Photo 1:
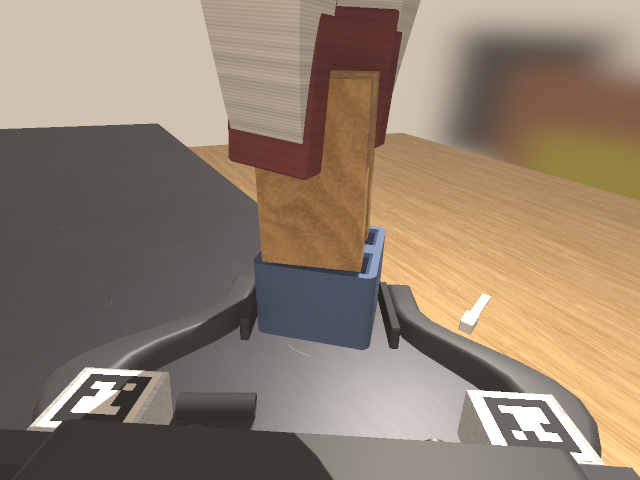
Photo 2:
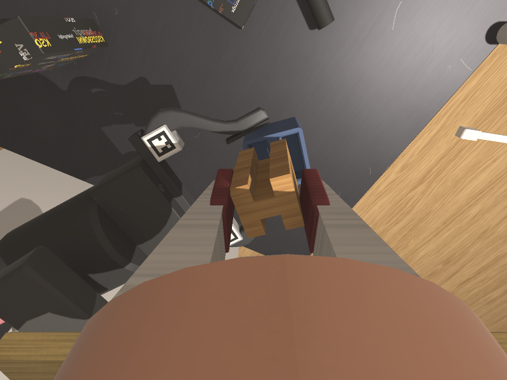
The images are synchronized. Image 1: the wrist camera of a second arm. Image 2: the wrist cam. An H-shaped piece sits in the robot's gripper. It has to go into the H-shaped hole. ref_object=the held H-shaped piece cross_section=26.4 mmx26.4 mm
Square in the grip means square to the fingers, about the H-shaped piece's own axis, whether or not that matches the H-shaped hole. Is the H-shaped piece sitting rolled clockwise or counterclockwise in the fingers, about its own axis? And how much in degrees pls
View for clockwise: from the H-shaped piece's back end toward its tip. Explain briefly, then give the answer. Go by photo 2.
Across its tip, its midline runs from (247, 171) to (291, 160)
Square in the fingers, that would run from (246, 165) to (291, 166)
So it's rolled about 17° counterclockwise
Answer: 17° counterclockwise
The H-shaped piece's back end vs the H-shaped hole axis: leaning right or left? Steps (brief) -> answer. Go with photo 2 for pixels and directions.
Tip at (268, 165)
30 mm back along its center line: (268, 190)
If it were straight, that would be at (269, 191)
The difference has a component of 1.7 px left
At about 2.1 px/mm, that's 1.7 / 2.1 = 0.8 mm
Its back end leans asin(0.8 / 30) = 2° that way, so its tip points right
Answer: left
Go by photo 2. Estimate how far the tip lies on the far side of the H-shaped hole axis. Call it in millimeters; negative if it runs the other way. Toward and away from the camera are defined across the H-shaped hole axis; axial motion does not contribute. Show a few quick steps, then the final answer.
Photo 2: tip at (268, 165), H-shaped hole at (278, 162)
Photo 1: tip at (320, 243), H-shaped hole at (325, 243)
Let g be the gap along the axis, d the offset away from photo 2's camera, and s the offset to the right in photo 2
s ≈ -5.6 mm
In photo 2 it looks 1.3 mm out along the axis: 0.39 g + 0.92 d + 0.04 s = 1.3
In photo 1 it looks -0.1 mm out along the axis: 0.9 g - 0.16 d + 0.41 s = -0.1
Solving: g = 2.5 mm, d = 0.6 mm
Answer: 0.6
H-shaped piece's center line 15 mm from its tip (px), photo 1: (320, 195)
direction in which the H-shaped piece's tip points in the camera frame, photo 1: [0.00, 0.89, 0.45]
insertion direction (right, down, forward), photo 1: [-0.02, 0.90, 0.44]
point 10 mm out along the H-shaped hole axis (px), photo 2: (279, 169)
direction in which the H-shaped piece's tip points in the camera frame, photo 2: [0.05, -0.47, 0.88]
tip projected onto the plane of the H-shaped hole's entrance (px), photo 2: (268, 164)
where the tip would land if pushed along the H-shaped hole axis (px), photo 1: (319, 251)
